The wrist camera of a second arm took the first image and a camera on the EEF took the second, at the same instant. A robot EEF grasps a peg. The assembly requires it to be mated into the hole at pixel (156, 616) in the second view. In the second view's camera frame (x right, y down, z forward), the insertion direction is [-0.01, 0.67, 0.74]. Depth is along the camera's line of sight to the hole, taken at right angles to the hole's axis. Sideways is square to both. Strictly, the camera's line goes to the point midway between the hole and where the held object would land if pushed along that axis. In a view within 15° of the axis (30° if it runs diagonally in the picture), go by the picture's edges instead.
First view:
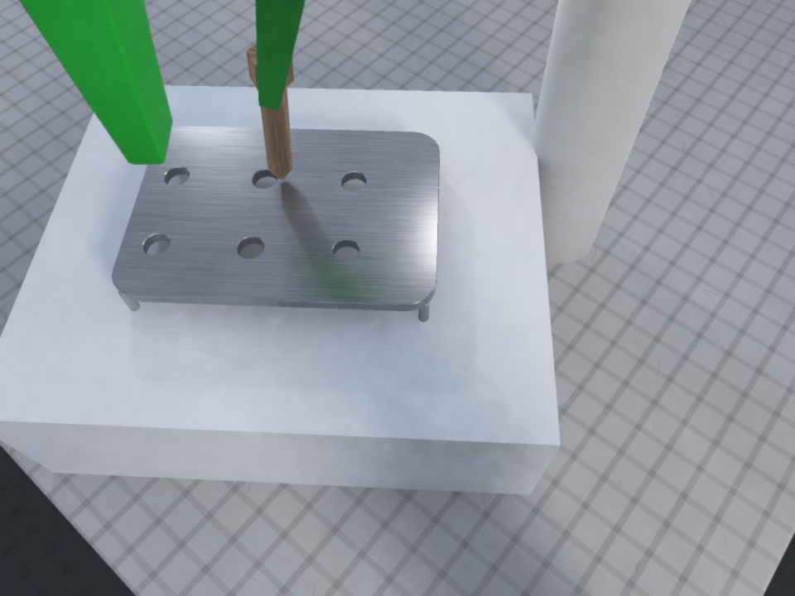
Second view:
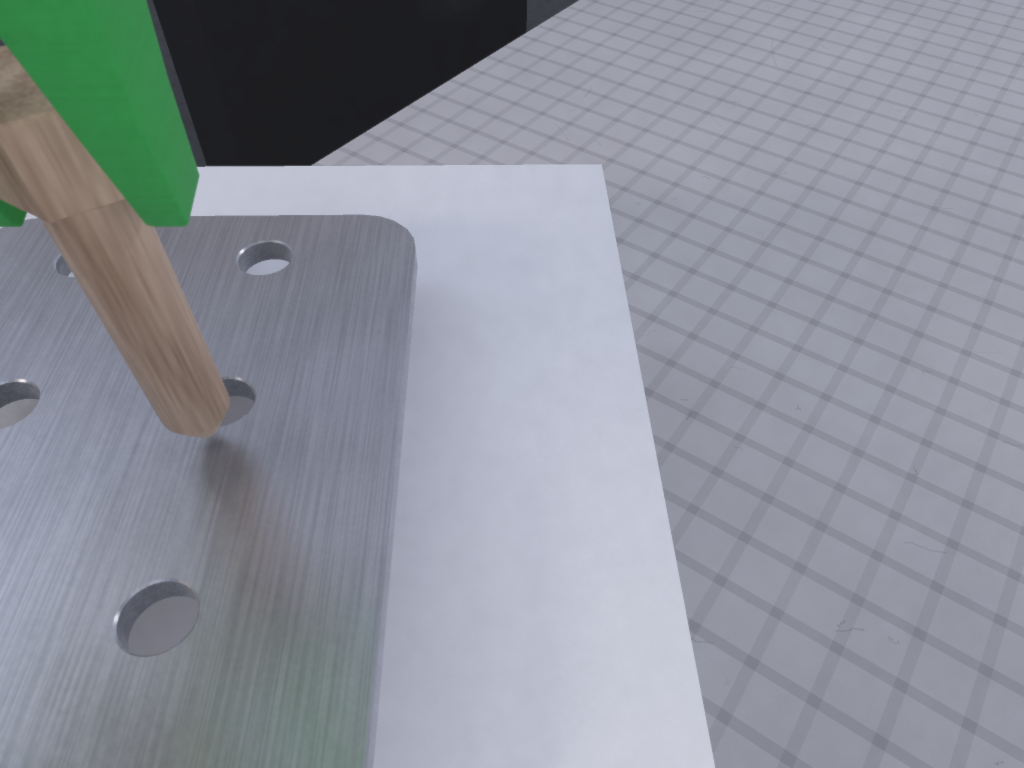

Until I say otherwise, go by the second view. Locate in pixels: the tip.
[206, 428]

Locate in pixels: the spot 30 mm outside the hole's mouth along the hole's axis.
[80, 515]

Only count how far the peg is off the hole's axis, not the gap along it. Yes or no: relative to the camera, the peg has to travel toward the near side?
Yes

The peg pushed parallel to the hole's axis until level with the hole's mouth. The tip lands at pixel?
[209, 436]

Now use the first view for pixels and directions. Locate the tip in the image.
[281, 176]

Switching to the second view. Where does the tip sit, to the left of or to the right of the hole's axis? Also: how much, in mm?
21.6 mm right

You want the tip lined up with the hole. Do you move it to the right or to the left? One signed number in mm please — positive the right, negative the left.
-21.6

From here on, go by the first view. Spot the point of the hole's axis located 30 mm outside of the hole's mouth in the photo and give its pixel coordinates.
[348, 137]

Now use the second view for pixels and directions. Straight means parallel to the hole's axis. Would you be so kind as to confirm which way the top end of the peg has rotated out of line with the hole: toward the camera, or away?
Toward

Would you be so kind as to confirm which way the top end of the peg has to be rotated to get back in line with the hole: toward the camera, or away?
Away

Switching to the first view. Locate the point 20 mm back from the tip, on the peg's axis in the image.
[278, 147]

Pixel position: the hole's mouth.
[353, 181]

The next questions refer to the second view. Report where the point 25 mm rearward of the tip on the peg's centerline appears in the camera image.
[163, 345]

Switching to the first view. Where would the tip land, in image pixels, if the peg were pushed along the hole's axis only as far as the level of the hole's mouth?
[282, 179]

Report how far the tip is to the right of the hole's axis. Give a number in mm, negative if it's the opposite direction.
-35.5

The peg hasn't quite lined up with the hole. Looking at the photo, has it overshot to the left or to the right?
It has overshot to the left.
